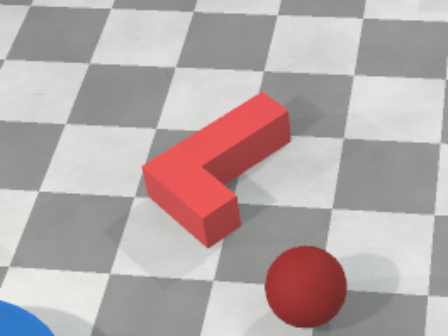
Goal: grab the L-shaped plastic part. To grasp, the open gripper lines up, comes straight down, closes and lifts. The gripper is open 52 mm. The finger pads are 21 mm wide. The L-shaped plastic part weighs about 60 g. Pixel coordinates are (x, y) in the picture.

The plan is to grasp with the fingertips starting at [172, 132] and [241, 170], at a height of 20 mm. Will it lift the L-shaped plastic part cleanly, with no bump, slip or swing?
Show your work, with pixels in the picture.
Way in: clear.
The fingers overlap it by 5 mm from their tips.
Width at the pads: 26 mm
Once gripped, the pads press on it head-on.
Weight: about 60 g
Center of mass: [215, 167], 7 mm horizontally from the middle of where it's gripped
The pads can hold that.
Answer: Yes.
